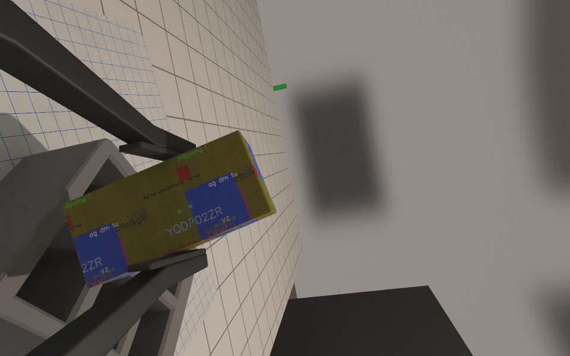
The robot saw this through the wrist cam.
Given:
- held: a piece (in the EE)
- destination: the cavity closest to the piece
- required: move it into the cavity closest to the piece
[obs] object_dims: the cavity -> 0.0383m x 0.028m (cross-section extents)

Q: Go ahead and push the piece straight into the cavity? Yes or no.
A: No. Swing the piece's rear end 14 deg down in the image and 9 deg closer to the camera, pivoting on its tip. Turn it 40 deg clockwise, as seen from its rear end. Shift the piece 10.1 mm down in the image and 6.0 mm farther from the camera. Then guide it straight in.
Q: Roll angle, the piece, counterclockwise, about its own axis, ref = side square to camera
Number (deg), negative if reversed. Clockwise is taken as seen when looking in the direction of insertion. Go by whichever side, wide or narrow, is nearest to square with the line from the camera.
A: -11
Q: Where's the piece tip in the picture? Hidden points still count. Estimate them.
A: (95, 243)
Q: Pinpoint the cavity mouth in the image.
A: (69, 269)
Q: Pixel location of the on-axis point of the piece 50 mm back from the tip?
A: (197, 200)
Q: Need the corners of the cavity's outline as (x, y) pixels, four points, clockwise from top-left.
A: (69, 220), (105, 251), (69, 322), (19, 294)
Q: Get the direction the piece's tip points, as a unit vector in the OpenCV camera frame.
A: [-0.92, 0.39, 0.00]
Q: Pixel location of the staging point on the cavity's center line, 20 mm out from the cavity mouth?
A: (105, 264)
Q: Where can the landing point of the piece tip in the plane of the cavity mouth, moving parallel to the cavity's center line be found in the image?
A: (56, 249)
